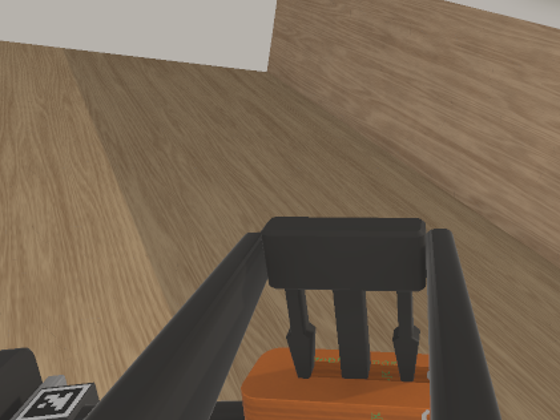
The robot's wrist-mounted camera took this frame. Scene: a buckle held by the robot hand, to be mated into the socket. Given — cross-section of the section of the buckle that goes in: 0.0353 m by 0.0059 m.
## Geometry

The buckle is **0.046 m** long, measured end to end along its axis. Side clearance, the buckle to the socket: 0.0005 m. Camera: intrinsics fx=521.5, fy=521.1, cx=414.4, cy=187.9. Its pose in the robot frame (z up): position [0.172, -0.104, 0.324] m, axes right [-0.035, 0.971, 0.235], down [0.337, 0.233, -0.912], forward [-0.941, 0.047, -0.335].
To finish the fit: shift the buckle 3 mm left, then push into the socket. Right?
Not yet. That move goes the wrong way. Swing the buckle's back end 6.7° away from the camera, pivoting on its leading end. Shift the buckle 3 mm right. Then slide it straight in.
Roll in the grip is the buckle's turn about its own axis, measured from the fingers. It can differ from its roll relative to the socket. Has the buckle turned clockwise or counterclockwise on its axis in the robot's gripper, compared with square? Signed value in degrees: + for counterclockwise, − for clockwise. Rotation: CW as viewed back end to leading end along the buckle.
-3.7
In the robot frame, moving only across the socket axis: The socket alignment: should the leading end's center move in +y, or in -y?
+y
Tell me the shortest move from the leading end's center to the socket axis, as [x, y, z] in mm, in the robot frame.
[-1.0, 3.1, 0.7]
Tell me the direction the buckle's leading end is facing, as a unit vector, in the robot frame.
[-0.07, 0.26, -0.96]
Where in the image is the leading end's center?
(356, 372)
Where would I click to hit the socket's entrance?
(368, 371)
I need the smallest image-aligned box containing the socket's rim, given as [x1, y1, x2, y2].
[301, 360, 435, 383]
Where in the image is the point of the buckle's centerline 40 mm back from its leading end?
(345, 245)
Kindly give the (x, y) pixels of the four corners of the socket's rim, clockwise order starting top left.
(308, 360), (435, 367), (433, 383), (301, 376)
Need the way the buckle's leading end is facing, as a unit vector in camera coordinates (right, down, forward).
[0.02, 0.92, 0.40]
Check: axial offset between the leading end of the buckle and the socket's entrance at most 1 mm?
yes
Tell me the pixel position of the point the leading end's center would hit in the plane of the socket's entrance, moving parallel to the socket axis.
(356, 373)
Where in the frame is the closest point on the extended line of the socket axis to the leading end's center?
(368, 370)
